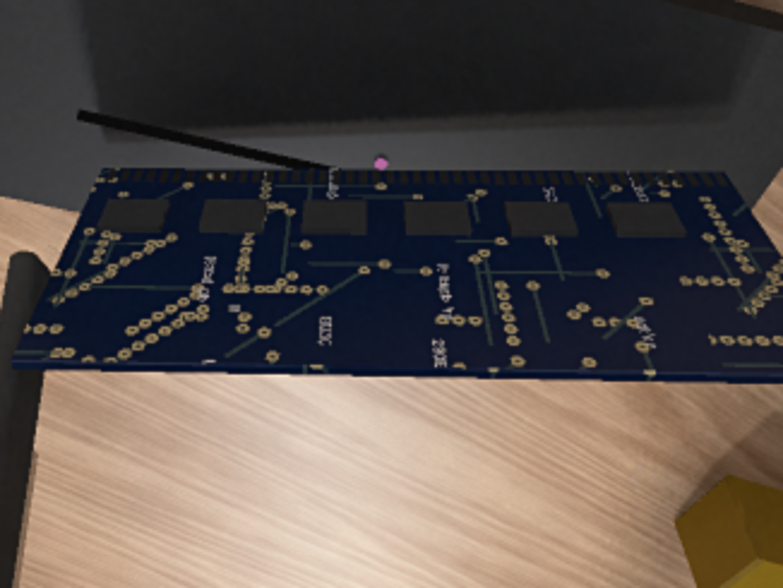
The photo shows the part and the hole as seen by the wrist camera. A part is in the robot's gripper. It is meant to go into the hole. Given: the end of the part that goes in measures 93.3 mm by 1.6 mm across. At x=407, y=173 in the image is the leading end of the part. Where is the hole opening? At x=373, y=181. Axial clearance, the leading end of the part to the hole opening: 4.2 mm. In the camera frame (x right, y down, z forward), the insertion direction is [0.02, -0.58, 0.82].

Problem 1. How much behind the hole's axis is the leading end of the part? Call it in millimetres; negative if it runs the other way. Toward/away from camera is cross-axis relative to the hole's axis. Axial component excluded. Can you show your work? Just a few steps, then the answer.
Leading end at x=407, y=173, hole at x=373, y=181
Gap along the axis ≈ 4.2 mm
Pushed straight in, it lands at x=405, y=157
Its miss has a component of 20.8 px toward the viewer
Scale that way ≈ 5.15 px/mm
Offset = 20.8 / 5.15 = 4.0 mm
Answer: -4.0
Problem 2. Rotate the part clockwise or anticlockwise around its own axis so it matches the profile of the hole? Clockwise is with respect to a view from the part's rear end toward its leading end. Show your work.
Across its leading end, its midline runs from x=118, y=171 to x=706, y=175
Matched to the hole, that would run from x=118, y=100 to x=678, y=242
So it's rolled about 16° anticlockwise
Answer: clockwise
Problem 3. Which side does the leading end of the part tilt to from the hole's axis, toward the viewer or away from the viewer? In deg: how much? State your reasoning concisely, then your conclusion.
If it were straight, the part would be seen about 36° from end-on
It's seen about 33° from end-on
Its rear end leans 36 - 33 = 3° toward the viewer, so its leading end points away from the viewer
Answer: 3 deg away
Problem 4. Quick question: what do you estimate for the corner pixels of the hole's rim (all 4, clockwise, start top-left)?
x=90, y=111, x=637, y=235, x=631, y=245, x=89, y=122
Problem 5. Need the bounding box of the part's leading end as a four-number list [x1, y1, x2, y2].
[117, 167, 708, 180]
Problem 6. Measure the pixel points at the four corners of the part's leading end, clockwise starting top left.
x=117, y=167, x=708, y=171, x=705, y=180, x=119, y=176
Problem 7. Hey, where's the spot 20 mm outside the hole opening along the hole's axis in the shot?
x=379, y=267
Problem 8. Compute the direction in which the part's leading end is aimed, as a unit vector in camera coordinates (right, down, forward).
[0.05, -0.52, 0.85]
